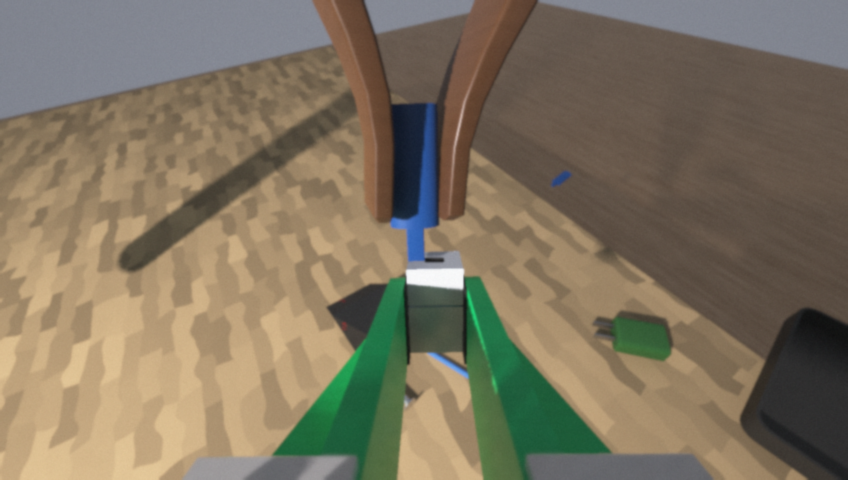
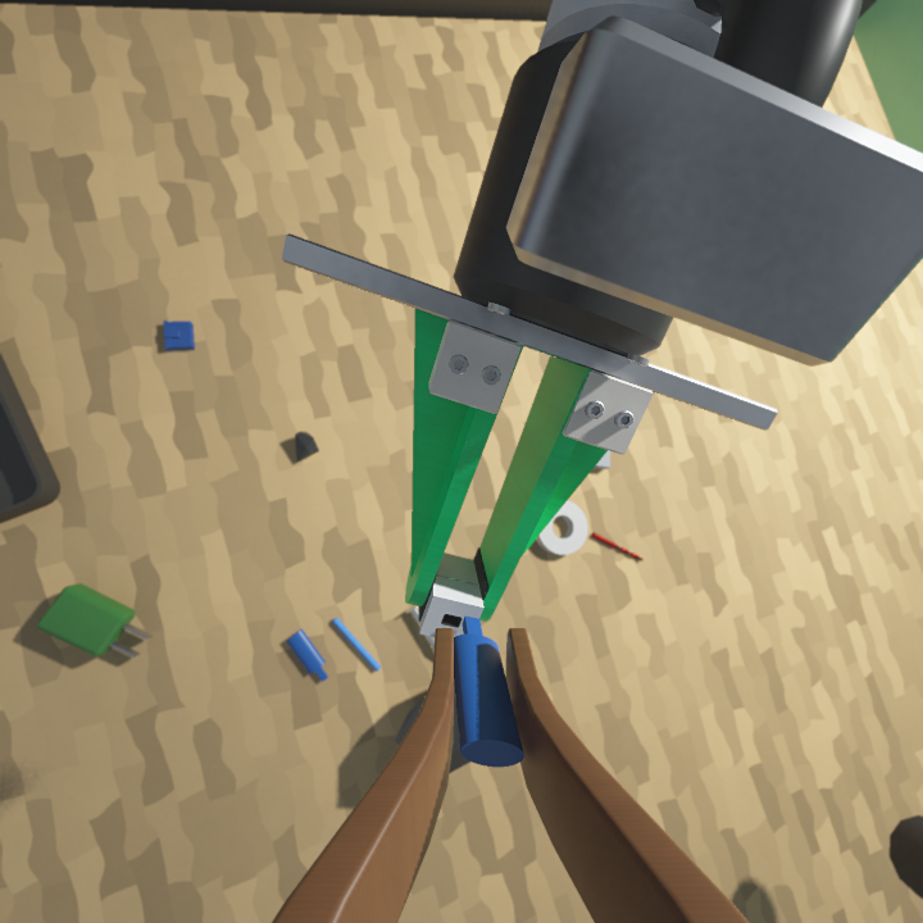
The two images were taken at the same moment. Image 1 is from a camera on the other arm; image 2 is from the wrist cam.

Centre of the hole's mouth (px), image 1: (434, 259)
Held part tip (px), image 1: (416, 259)
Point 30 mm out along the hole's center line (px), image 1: (432, 152)
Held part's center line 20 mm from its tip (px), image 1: (413, 187)
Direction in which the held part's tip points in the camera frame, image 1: [0.03, 0.95, 0.31]
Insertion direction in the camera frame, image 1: [0.03, 0.95, 0.31]
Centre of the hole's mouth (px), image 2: (451, 620)
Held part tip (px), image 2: (470, 621)
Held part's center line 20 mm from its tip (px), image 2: (479, 675)
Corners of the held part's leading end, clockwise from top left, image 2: (464, 615), (480, 618), (477, 626), (461, 623)
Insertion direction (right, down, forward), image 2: [-0.07, -0.31, 0.95]
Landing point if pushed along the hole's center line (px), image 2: (470, 618)
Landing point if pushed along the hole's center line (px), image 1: (416, 263)
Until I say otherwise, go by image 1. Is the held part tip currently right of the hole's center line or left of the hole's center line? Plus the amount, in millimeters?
5.1 mm left
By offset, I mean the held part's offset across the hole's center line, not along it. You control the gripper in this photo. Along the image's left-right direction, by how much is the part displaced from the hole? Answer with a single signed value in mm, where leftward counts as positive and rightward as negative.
+5.1 mm
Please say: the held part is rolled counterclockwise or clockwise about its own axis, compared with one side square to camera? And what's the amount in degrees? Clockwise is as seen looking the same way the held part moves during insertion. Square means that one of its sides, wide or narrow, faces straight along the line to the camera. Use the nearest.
Hard to tell from this view: somewhere between 5° clockwise and 23° counterclockwise. I'd look again from closer, or from another side.
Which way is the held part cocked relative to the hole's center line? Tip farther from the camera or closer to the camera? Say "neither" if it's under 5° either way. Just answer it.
neither
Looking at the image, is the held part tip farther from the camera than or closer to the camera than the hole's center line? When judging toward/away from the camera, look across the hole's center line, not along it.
Closer
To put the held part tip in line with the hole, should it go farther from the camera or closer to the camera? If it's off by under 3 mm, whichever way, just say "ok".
ok
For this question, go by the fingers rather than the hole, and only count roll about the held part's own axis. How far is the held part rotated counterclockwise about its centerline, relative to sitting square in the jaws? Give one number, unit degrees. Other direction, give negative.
-16
